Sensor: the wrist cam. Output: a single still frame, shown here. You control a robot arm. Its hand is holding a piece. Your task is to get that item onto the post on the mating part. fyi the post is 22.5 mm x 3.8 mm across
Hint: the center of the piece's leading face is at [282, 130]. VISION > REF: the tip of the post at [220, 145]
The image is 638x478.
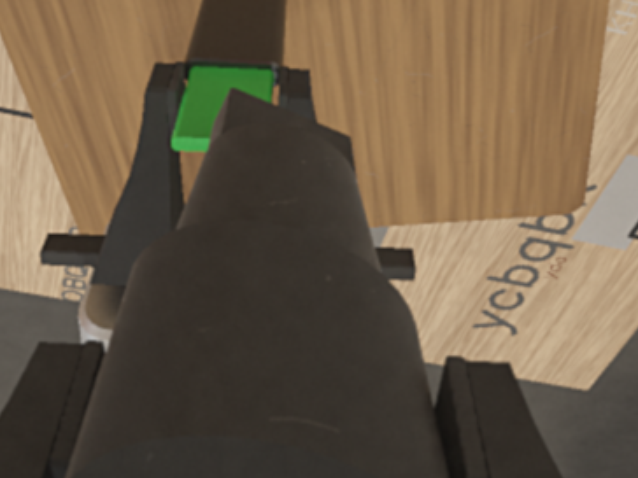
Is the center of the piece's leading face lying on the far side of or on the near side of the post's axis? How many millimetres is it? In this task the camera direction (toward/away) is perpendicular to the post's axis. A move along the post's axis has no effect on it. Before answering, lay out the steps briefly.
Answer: Leading end at [282, 130], post at [220, 145]
Gap along the axis ≈ 3.7 mm
Pushed straight on, it lands at [283, 121]
Its miss has a component of 31.1 px to the near side
Scale that way ≈ 3.59 px/mm
Offset = 31.1 / 3.59 = 8.7 mm
Answer: 8.7 mm to the near side
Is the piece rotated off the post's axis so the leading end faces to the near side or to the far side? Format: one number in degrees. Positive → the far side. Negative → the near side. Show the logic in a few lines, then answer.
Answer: If it were straight, the piece would be seen about 35° from end-on
It's seen about 28° from end-on
Its rear end leans 35 - 28 = 7° to the near side, so its leading end points to the far side
Answer: 7
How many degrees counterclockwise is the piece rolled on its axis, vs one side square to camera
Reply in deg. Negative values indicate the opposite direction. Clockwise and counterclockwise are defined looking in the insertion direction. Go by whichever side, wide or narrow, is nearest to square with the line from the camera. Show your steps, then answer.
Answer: Across its leading end, its midline runs from [221, 105] to [341, 155]
Square to the camera, that would run from [216, 128] to [348, 133]
So it's rolled about 23° clockwise
Answer: -23
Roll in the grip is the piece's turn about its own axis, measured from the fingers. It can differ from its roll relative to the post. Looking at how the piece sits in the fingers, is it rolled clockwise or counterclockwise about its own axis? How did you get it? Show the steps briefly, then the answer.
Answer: Across its leading end, its midline runs from [221, 105] to [341, 155]
Square in the fingers, that would run from [216, 128] to [348, 133]
So it's rolled about 22° clockwise
Answer: Clockwise
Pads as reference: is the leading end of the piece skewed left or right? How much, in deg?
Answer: 0°
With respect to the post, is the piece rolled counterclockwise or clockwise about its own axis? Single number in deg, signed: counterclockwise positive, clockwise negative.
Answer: -22
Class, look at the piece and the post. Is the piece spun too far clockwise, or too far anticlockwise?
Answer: clockwise
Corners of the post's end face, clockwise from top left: [171, 136], [268, 141], [268, 154], [172, 150]
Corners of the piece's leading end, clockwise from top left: [231, 85], [352, 136], [331, 174], [212, 125]
